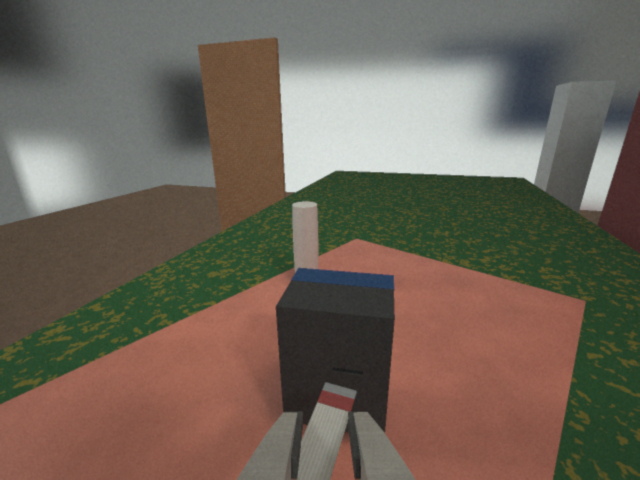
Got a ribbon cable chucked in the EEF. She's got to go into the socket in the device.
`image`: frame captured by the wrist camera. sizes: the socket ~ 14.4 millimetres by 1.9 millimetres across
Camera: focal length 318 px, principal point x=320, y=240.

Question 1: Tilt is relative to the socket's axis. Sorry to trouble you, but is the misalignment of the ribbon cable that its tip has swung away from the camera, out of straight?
No
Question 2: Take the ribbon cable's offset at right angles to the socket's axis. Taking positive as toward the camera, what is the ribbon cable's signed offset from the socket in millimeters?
+9.8 mm
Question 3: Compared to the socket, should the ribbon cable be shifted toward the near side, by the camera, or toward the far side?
Toward the far side, 9.8 mm.
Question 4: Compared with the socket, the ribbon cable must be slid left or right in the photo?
Right
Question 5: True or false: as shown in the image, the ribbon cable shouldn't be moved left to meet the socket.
True
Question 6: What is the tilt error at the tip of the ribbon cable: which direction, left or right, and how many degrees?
Right, 8.1°
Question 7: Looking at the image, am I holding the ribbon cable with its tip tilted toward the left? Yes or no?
No
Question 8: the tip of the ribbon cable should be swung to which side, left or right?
left
